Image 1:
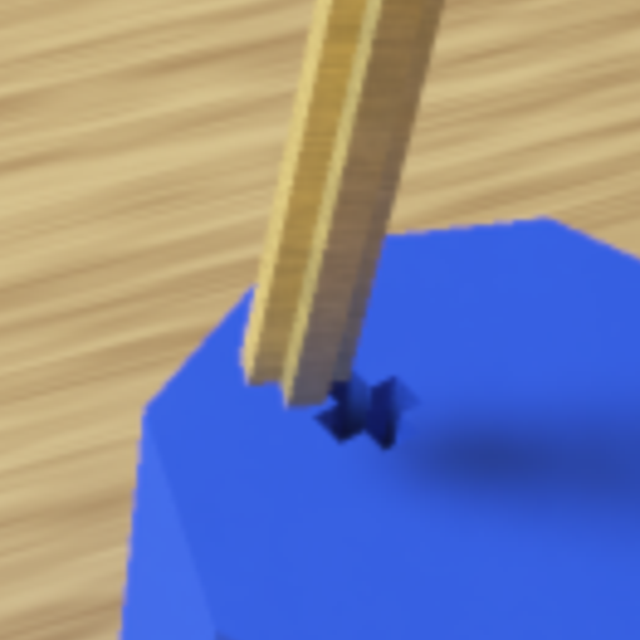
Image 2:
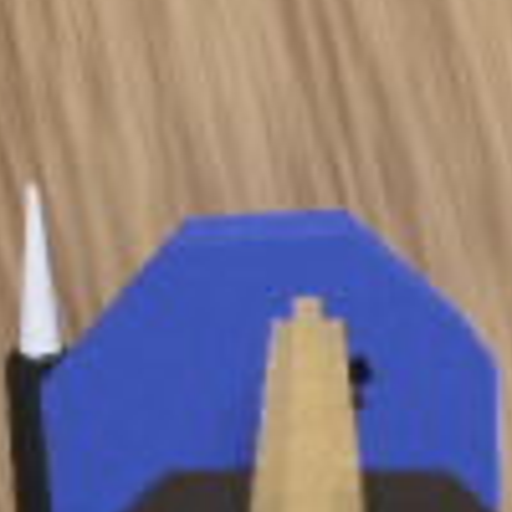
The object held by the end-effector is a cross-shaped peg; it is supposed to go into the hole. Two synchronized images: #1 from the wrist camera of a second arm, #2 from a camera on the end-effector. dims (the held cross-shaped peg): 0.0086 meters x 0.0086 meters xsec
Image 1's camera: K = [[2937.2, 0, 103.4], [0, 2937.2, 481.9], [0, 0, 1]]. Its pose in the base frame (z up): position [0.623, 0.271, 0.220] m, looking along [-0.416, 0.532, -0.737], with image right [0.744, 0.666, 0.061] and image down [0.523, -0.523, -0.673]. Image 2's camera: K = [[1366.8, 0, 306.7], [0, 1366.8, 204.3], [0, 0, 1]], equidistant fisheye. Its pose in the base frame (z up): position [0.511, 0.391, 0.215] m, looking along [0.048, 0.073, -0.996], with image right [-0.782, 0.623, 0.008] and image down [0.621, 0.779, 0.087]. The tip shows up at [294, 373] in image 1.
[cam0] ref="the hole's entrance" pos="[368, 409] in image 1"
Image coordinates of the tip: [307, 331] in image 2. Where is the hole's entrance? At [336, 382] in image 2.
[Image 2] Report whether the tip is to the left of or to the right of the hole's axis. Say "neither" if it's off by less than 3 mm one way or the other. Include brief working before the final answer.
Tip at [307, 331], hole at [336, 382]
Gap along the axis ≈ 9.4 mm
Pushed straight in, it lands at [306, 318]
Its miss has a component of 30.2 px to the left
Scale that way ≈ 7.65 px/mm
Offset = 30.2 / 7.65 = 3.9 mm
Final answer: left

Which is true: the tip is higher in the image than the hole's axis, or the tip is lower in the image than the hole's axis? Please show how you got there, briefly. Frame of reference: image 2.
Tip at [307, 331], hole at [336, 382]
Gap along the axis ≈ 9.4 mm
Pushed straight in, it lands at [306, 318]
Its miss has a component of 63.8 px toward the top of the picture
Scale that way ≈ 7.5 px/mm
Offset = 63.8 / 7.5 = 8.5 mm
Final answer: higher

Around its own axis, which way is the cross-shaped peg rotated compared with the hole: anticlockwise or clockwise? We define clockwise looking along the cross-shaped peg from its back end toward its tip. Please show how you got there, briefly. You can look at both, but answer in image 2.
Across its tip, its midline runs from [276, 331] to [338, 331]
Matched to the hole, that would run from [279, 344] to [335, 318]
So it's rolled about 26° clockwise
Final answer: clockwise

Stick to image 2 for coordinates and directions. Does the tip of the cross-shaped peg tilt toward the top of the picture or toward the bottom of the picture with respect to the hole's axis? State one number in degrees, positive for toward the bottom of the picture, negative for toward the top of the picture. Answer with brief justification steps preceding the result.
Tip at [307, 331]
50 mm back along its center line: [307, 462]
If it were straight, that would be at [311, 433]
The difference has a component of 29.1 px toward the bottom of the picture
At about 10.96 px/mm, that's 29.1 / 10.96 = 2.7 mm
Its back end leans asin(2.7 / 50) = 3° that way, so its tip points toward the top of the picture
Final answer: -3
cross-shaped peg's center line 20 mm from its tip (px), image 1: [335, 193]
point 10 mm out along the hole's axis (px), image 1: [383, 327]
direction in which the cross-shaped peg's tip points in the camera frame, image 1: [-0.11, 0.67, 0.73]
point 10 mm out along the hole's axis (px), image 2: [339, 399]
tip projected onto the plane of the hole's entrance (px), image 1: [282, 450]

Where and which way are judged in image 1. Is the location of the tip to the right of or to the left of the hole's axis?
left

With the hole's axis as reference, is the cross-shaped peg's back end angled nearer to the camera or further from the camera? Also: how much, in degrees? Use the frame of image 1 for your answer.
1° further
